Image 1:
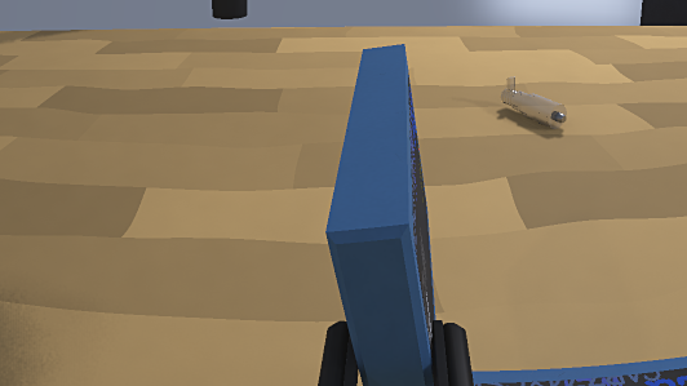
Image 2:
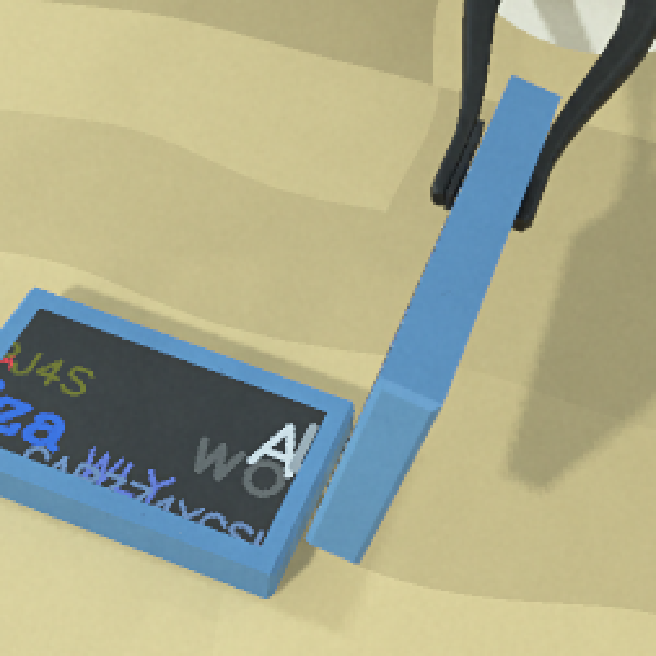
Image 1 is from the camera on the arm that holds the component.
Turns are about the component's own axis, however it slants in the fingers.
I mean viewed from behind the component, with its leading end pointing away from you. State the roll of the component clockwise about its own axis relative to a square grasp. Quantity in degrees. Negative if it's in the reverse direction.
-8.7
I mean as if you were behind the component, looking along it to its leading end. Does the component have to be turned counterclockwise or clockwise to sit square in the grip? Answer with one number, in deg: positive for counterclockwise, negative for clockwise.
-8.7
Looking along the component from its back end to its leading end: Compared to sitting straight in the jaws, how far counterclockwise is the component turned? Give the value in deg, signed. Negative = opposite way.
8.7
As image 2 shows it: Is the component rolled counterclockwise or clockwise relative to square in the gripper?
clockwise
